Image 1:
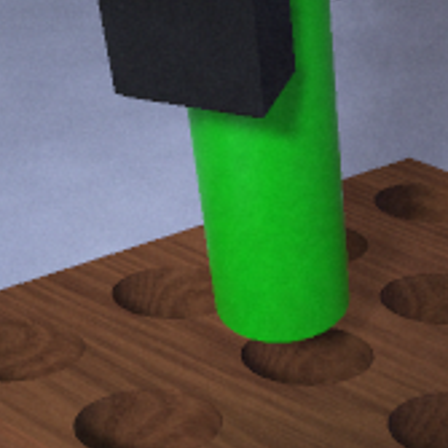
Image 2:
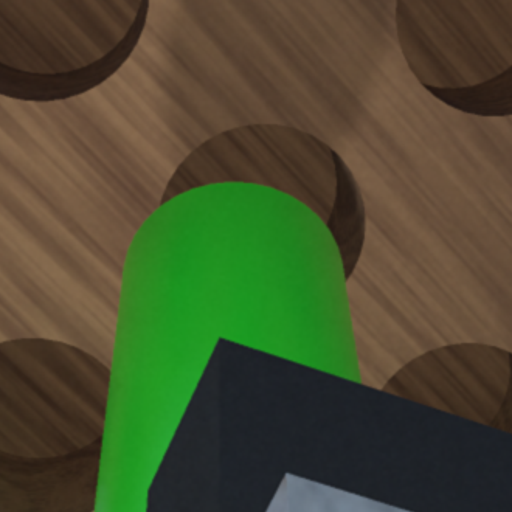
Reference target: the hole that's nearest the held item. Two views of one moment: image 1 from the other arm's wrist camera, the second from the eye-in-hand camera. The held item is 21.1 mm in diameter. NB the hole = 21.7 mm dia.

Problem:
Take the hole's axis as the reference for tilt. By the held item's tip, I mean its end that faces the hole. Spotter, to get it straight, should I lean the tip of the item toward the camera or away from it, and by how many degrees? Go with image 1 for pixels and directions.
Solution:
Toward the camera, 13°
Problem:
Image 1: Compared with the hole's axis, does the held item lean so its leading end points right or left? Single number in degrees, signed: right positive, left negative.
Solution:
4
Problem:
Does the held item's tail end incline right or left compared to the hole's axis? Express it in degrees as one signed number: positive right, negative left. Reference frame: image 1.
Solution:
-4
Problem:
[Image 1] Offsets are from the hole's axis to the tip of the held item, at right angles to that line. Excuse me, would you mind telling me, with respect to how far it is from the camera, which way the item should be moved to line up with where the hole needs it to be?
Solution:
Farther from the camera
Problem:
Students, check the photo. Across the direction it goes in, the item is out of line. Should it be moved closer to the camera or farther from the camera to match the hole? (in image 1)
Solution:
Farther
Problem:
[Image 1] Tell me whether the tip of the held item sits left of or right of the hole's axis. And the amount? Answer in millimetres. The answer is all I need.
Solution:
Left, 4 mm
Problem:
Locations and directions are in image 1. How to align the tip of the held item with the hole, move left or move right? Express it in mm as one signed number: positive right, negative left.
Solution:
4
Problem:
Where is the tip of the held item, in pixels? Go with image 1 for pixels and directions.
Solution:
[284, 309]
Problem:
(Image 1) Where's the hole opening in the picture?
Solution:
[307, 354]
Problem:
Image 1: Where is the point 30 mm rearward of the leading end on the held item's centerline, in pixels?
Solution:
[267, 149]
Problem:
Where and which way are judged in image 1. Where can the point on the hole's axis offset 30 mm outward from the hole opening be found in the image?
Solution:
[307, 181]
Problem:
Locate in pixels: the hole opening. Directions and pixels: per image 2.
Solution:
[262, 227]
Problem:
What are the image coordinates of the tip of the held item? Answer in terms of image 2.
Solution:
[233, 270]
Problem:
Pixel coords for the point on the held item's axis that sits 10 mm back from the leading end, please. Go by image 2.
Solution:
[234, 325]
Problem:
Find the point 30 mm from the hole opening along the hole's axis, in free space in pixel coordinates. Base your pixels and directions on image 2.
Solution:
[302, 318]
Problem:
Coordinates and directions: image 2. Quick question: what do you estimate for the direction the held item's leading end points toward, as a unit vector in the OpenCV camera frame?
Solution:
[-0.04, -0.46, 0.89]
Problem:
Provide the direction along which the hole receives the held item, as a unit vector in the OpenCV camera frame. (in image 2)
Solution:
[-0.12, -0.24, 0.96]
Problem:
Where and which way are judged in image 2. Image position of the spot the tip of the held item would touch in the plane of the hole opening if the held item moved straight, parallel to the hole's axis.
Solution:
[225, 245]
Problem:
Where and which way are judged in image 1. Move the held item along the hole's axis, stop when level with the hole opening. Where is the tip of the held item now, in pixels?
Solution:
[284, 359]
